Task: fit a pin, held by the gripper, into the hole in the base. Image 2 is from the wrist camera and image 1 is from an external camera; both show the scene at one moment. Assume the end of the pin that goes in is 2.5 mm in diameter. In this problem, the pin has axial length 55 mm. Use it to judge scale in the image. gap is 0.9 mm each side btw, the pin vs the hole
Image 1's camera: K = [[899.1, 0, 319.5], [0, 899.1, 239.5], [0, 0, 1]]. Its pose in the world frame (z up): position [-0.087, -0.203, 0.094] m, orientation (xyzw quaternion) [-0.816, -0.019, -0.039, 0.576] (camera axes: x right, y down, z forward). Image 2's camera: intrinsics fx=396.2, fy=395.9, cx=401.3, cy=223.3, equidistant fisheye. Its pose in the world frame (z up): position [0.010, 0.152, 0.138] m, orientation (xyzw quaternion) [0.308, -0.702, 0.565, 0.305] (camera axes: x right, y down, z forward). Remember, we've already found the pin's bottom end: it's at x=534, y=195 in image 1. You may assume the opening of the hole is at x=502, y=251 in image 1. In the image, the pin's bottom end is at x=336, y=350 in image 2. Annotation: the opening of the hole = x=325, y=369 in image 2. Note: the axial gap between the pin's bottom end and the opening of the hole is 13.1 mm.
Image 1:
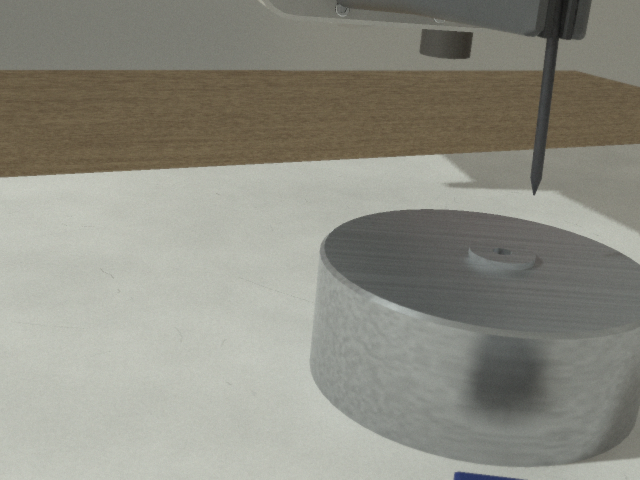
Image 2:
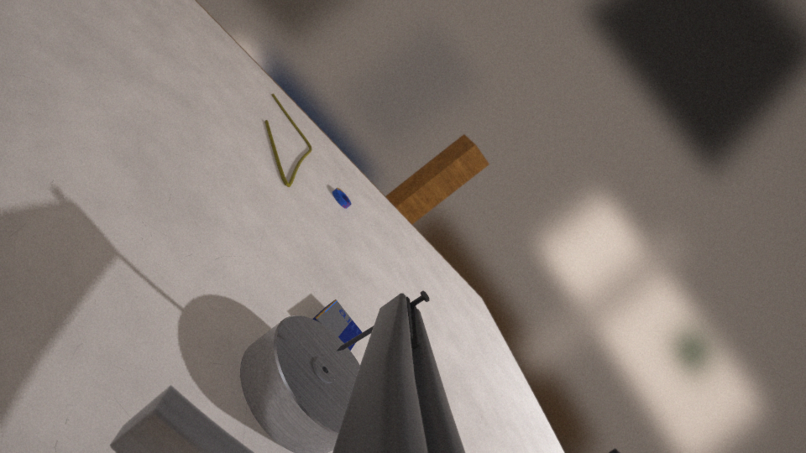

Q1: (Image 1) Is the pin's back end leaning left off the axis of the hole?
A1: Yes

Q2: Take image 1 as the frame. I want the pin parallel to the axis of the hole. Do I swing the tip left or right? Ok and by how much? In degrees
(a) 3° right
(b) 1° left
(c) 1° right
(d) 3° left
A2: d

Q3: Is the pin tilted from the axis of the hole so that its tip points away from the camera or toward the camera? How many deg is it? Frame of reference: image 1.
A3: Toward, 5°

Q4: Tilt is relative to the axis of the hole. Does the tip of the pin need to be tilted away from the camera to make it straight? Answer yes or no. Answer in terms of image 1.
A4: yes

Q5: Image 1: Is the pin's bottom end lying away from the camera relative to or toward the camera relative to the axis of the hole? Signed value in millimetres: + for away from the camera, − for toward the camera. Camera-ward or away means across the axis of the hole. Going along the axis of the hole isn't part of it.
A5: 2

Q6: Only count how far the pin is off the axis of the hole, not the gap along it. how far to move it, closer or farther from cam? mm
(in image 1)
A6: closer, 2 mm
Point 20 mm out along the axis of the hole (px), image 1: x=516, y=163
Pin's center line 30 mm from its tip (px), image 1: x=551, y=53
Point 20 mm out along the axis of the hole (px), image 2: x=353, y=350
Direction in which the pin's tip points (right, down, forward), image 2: [-0.78, 0.57, 0.27]
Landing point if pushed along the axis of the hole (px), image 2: x=318, y=363
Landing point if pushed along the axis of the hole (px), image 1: x=524, y=252

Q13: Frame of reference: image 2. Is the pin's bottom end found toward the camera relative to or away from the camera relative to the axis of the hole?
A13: Toward
